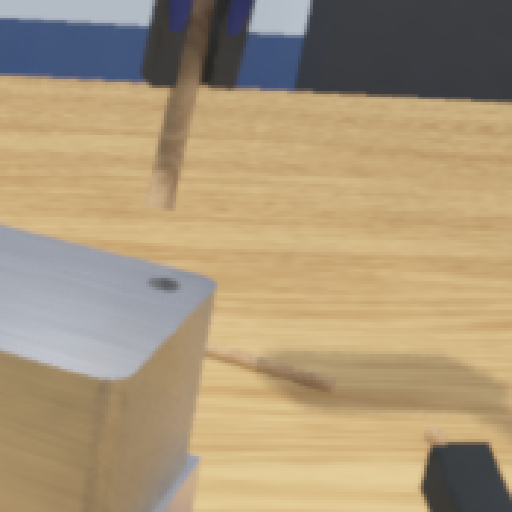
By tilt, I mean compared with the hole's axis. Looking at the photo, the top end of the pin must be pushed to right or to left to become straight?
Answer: left
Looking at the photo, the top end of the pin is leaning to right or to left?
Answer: right
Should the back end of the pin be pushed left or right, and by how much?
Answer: Left, 3°
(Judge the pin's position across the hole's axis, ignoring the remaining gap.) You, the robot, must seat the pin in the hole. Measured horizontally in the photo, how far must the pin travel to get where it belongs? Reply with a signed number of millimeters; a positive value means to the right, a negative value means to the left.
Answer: +3 mm
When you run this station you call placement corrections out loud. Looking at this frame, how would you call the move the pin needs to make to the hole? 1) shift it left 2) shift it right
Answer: 2
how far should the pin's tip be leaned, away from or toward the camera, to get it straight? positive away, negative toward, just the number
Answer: +18°
